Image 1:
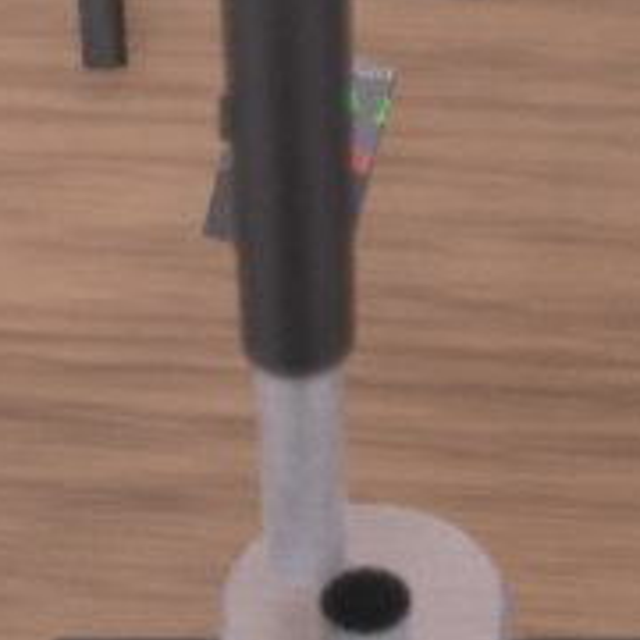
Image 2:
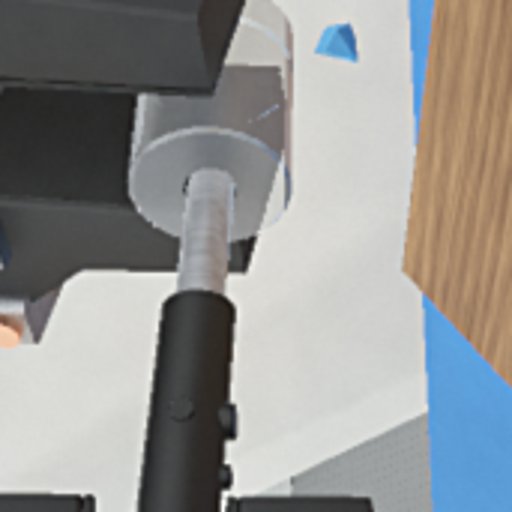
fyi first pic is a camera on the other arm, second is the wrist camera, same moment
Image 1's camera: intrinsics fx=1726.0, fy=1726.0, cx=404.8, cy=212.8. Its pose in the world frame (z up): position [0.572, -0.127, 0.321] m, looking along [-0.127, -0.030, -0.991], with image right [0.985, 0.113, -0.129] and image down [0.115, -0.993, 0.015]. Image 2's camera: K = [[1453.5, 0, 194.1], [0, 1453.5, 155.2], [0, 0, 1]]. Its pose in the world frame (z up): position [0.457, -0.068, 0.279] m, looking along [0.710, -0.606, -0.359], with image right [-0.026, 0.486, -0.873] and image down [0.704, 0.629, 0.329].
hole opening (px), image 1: [365, 600]
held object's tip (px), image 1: [306, 557]
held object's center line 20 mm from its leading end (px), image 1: [295, 265]
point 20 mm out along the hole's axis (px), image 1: [364, 310]
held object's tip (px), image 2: [211, 184]
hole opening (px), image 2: [209, 190]
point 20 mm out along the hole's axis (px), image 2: [198, 351]
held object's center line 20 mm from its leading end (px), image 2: [194, 349]
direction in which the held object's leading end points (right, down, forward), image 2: [0.08, -0.70, 0.71]
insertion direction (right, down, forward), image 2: [0.06, -0.70, 0.72]
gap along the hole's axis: 2 mm
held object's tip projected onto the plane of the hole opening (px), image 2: [212, 166]
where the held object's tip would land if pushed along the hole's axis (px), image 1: [307, 589]
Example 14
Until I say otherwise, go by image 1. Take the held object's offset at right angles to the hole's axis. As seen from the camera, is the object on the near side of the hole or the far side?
far
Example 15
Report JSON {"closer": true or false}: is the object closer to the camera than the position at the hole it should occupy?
{"closer": false}
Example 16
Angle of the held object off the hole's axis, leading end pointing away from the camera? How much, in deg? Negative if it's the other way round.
1
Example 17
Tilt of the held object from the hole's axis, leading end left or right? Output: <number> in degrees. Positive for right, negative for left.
0
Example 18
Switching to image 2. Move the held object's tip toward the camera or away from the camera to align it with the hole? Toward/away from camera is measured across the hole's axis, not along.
away
